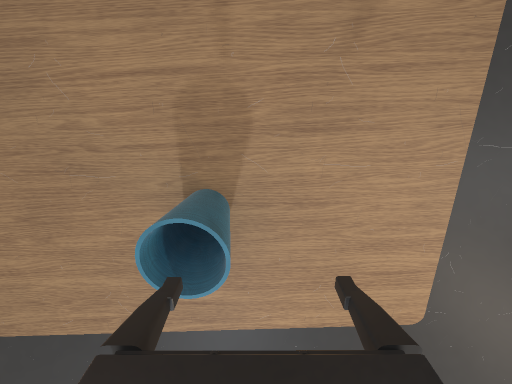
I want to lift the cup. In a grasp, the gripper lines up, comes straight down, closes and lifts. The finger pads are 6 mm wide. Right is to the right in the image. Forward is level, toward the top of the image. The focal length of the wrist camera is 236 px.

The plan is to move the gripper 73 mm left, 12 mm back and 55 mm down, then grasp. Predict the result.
A finger hits the cup on the way in.

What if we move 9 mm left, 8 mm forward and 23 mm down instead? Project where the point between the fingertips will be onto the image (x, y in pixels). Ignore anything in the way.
(246, 249)

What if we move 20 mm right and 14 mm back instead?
(291, 300)

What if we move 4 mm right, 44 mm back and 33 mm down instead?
(262, 298)

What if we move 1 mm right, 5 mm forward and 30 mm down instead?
(260, 246)

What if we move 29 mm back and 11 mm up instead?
(258, 333)

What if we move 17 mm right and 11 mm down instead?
(285, 270)

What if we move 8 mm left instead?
(245, 282)

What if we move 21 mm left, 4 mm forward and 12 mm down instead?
(225, 264)
